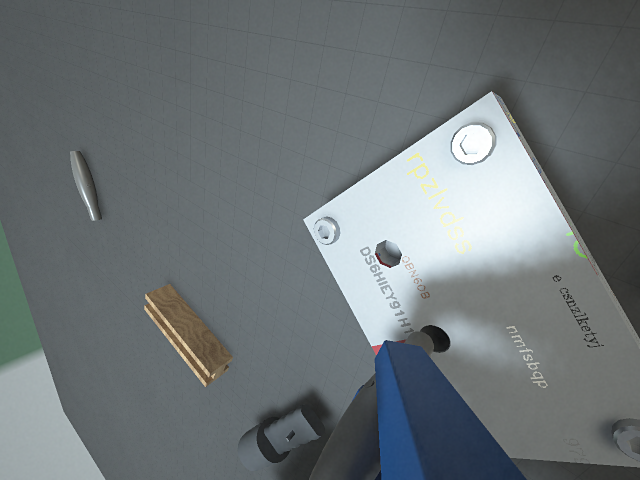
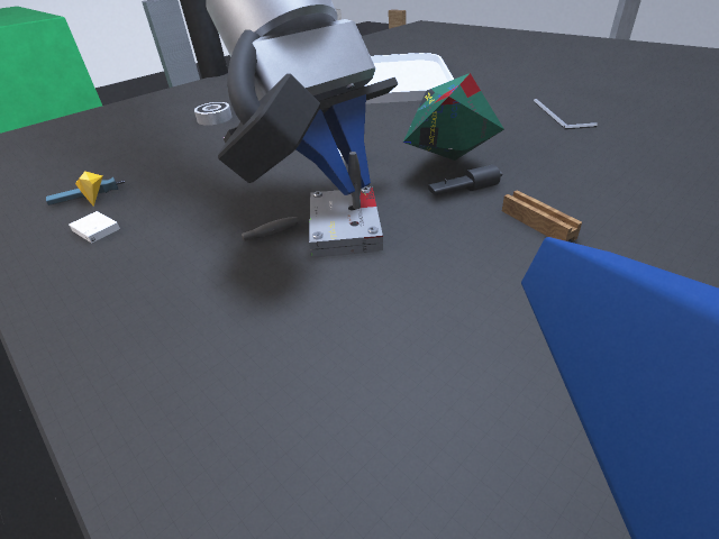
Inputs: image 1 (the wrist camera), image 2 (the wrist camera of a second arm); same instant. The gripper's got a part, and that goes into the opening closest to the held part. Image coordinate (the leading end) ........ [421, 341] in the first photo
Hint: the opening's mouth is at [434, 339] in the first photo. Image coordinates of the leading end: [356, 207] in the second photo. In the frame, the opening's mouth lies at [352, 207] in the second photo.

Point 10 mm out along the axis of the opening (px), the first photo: [418, 367]
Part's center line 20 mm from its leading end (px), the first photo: [382, 406]
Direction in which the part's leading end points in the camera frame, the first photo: [0.58, -0.28, 0.77]
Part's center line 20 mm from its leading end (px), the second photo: [354, 180]
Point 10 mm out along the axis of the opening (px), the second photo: [351, 195]
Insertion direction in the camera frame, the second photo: [0.06, 0.78, 0.62]
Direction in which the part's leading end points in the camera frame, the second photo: [0.06, 0.78, 0.63]
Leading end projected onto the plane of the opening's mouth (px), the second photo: [356, 207]
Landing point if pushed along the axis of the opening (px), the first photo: [422, 341]

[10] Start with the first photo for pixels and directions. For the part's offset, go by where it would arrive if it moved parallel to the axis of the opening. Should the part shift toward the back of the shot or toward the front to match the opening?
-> Toward the front

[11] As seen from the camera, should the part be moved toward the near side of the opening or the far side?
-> near

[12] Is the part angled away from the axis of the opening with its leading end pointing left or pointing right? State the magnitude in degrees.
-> 0 degrees
